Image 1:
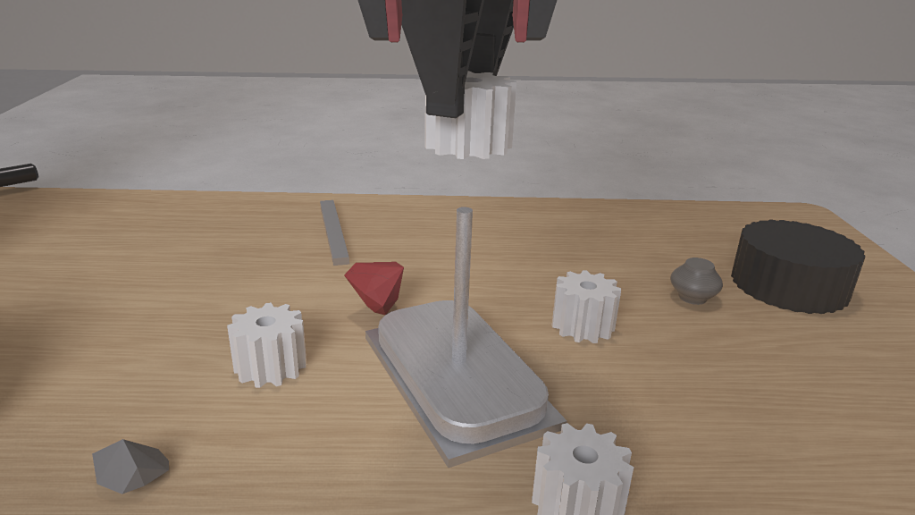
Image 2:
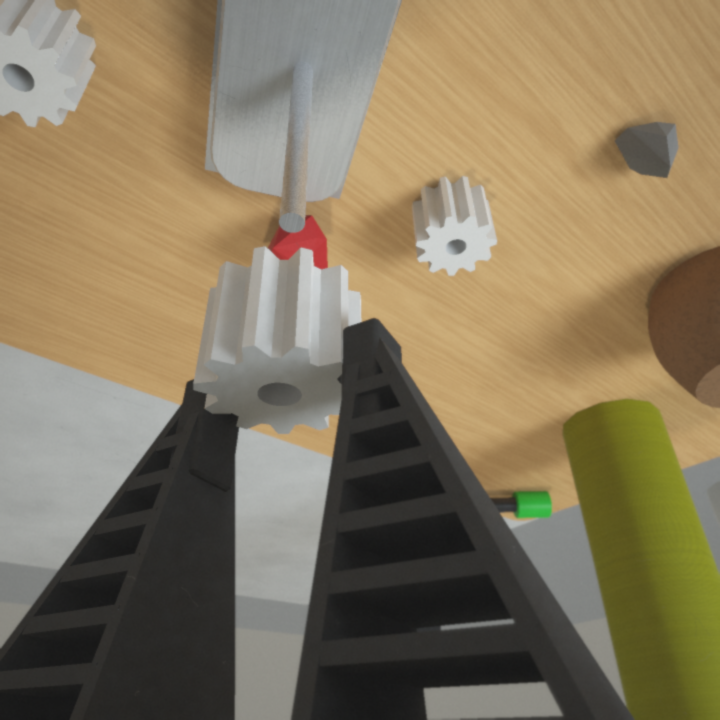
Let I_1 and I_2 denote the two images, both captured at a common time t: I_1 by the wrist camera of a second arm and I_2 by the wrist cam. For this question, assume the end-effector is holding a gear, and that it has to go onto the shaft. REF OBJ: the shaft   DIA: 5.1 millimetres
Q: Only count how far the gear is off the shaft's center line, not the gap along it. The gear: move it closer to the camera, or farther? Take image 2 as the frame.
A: Farther
